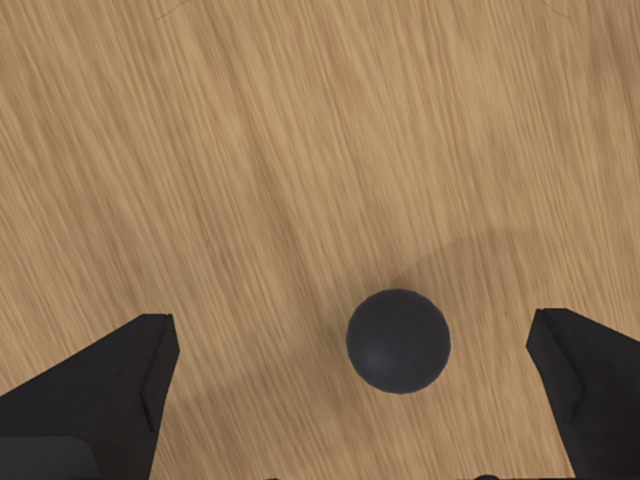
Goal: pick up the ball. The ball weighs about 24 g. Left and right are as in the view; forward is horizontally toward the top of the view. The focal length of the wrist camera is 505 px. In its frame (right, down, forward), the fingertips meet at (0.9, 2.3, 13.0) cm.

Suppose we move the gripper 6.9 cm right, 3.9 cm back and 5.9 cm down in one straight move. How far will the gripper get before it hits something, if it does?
About 8.7 cm
